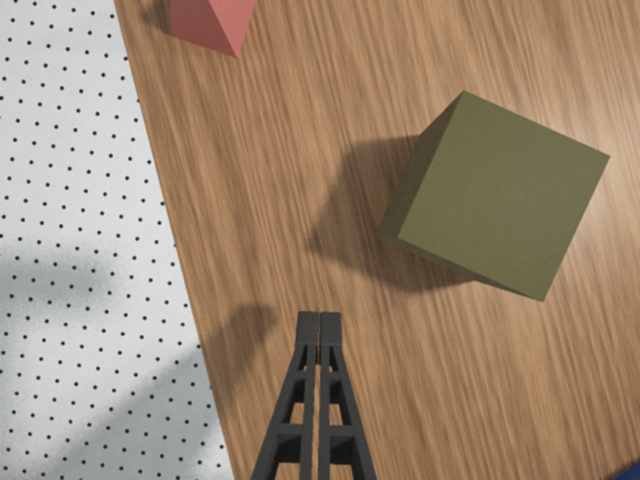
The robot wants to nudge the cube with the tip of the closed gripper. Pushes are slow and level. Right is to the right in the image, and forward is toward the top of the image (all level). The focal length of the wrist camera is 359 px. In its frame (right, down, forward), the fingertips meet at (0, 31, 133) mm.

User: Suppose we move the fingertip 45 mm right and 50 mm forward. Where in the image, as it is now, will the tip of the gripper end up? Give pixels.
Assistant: (440, 187)

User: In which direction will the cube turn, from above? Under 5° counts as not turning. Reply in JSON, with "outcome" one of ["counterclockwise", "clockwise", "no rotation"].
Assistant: {"outcome": "clockwise"}
